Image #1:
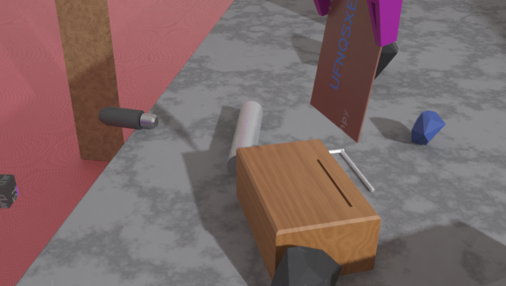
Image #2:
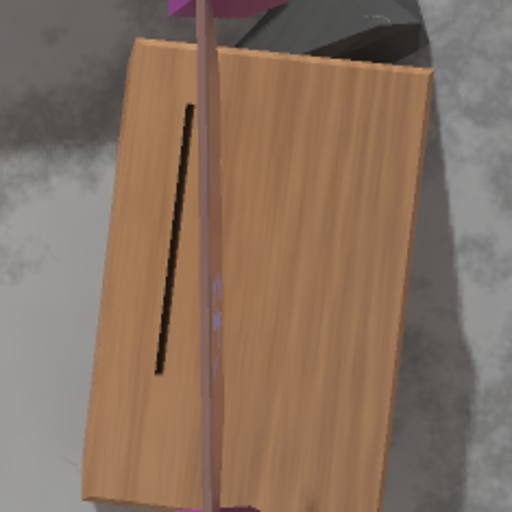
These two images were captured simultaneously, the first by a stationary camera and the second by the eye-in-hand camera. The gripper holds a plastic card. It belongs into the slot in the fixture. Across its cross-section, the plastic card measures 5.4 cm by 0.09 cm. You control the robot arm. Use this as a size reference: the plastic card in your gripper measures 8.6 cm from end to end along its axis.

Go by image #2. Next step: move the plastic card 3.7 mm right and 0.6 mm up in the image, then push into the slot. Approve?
Not yet. That move goes the wrong way. Tilt the plastic card's back end 8° right, pivoting on its tip. Roll it 7° clockwise, as seen from its back end. Shift the plastic card 3.7 mm left and 0.6 mm up in the image. Then guide it straight in.
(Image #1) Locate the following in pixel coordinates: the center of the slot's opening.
x=332, y=181
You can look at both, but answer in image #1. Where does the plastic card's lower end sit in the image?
x=332, y=122
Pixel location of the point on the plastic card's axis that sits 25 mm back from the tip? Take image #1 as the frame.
x=341, y=80
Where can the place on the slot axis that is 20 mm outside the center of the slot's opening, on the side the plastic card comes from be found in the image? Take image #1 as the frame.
x=335, y=152
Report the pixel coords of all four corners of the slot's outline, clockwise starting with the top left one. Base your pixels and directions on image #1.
x=316, y=159, x=318, y=159, x=352, y=206, x=349, y=206
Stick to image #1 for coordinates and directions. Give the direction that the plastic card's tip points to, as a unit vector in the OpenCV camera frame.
[-0.14, 0.90, 0.42]
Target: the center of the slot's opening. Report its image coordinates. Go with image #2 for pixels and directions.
x=174, y=240
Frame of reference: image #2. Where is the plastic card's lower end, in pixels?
x=219, y=247
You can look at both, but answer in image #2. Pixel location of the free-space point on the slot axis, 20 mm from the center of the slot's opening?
x=184, y=241
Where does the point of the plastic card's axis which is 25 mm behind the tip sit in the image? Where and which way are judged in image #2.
x=217, y=253
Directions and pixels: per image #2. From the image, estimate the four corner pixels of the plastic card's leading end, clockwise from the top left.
x=214, y=89, x=220, y=89, x=224, y=405, x=218, y=405
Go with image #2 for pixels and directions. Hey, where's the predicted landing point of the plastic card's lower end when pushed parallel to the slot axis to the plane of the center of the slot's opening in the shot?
x=193, y=243
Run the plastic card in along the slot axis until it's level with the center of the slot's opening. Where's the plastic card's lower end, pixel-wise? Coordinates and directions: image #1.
x=327, y=181
